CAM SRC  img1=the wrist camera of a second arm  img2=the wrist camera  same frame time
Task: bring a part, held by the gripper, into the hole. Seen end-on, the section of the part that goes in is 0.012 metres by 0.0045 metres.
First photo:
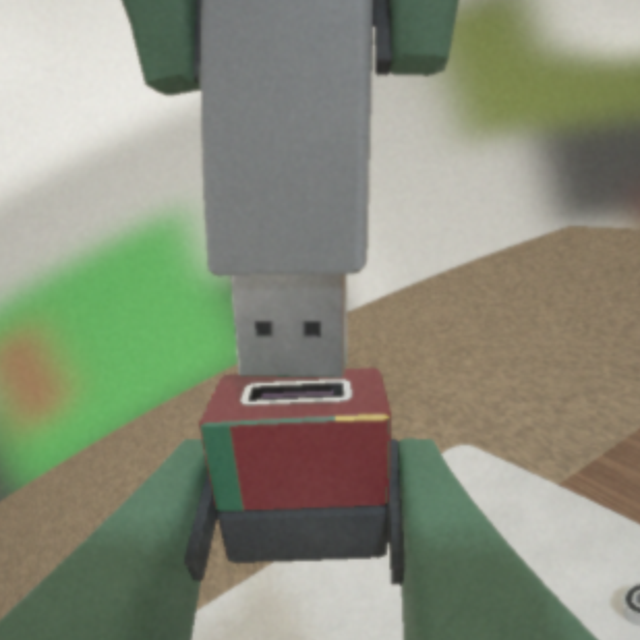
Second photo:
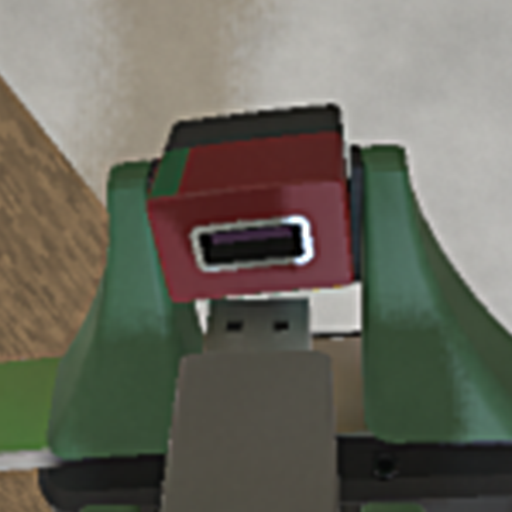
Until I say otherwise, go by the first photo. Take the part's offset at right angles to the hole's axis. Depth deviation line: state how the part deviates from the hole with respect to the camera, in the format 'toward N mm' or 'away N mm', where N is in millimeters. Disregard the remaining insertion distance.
toward 6 mm
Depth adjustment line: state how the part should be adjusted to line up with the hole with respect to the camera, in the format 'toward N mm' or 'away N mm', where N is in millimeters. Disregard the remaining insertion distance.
away 6 mm
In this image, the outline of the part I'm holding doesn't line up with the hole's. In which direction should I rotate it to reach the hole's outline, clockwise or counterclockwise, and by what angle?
Counterclockwise, 6.4°.
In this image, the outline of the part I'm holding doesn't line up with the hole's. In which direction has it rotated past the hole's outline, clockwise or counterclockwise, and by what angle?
Clockwise, 6.4°.
